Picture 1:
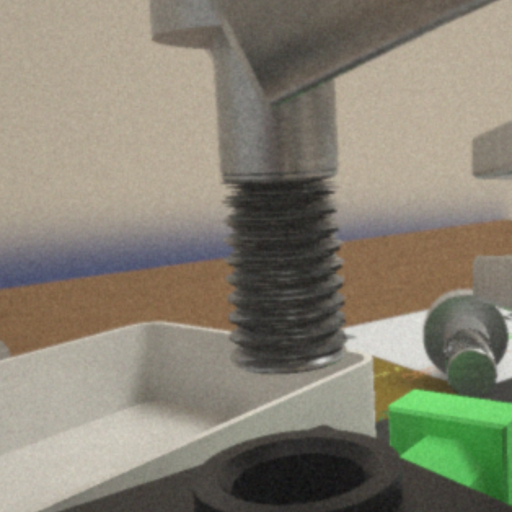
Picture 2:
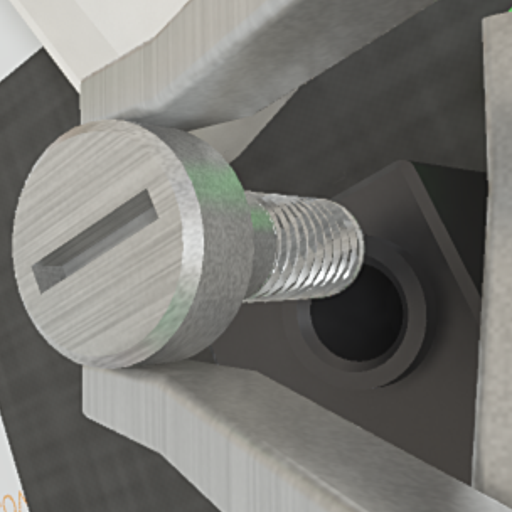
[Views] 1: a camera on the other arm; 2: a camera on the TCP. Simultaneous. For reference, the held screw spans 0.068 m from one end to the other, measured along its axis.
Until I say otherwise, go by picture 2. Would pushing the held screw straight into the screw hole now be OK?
No. Shift the held screw 12.9 mm toward the bottom of the picture and 1.3 mm further from the camera. Then slide it straight in.
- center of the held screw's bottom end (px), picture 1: [289, 357]
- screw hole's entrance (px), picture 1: [298, 467]
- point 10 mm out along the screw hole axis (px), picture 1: [295, 404]
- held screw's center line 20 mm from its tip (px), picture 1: [283, 240]
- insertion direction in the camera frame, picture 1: [0.04, 1.00, 0.08]
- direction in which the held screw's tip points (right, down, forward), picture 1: [0.04, 1.00, 0.08]
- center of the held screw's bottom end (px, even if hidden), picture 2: [319, 248]
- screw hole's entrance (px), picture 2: [350, 312]
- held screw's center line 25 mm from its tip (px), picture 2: [248, 246]
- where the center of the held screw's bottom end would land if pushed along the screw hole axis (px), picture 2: [353, 248]
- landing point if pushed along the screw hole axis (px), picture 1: [293, 436]
